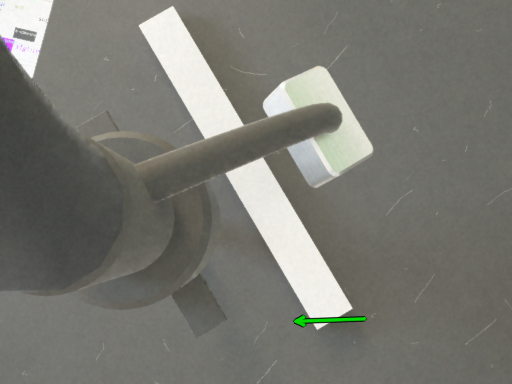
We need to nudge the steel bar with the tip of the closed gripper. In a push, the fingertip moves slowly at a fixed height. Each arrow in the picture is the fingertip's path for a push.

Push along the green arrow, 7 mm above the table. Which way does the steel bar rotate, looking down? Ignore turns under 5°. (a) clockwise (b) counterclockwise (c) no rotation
a
